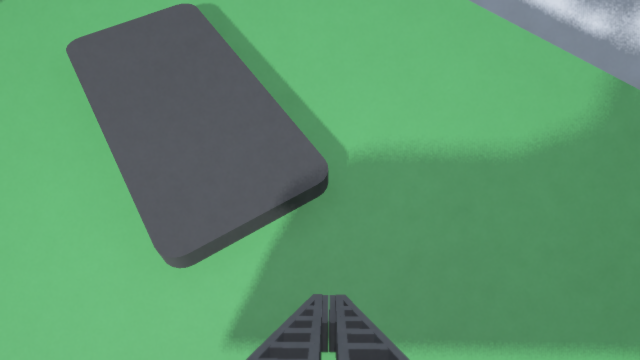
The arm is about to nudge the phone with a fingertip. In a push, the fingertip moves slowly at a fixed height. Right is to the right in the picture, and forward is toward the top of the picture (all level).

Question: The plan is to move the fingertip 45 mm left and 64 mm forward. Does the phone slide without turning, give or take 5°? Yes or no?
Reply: Yes
